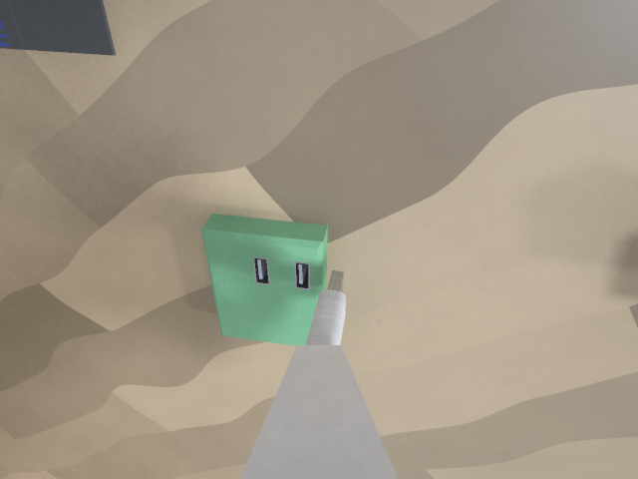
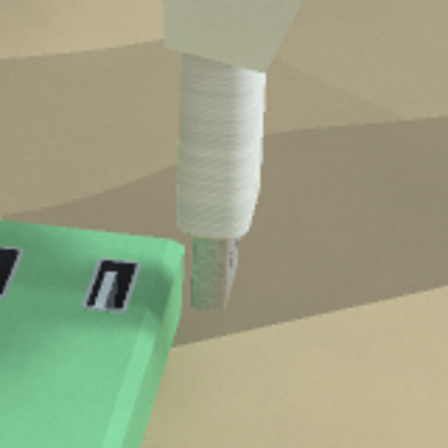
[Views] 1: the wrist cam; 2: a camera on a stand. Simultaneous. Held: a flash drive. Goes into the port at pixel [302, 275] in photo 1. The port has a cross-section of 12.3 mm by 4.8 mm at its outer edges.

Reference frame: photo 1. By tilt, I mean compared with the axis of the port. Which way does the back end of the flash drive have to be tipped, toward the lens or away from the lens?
Toward the lens

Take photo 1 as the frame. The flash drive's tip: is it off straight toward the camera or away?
Toward, by 2°.

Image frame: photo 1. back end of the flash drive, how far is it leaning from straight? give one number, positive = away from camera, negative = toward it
+2°

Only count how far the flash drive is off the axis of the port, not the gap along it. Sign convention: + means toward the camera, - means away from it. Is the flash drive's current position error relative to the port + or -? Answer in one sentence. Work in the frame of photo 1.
The error is +.

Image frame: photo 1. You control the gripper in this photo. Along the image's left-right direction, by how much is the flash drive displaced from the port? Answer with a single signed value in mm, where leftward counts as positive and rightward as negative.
-13.6 mm

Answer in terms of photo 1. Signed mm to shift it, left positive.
13.6 mm

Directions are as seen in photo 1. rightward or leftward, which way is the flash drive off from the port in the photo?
rightward
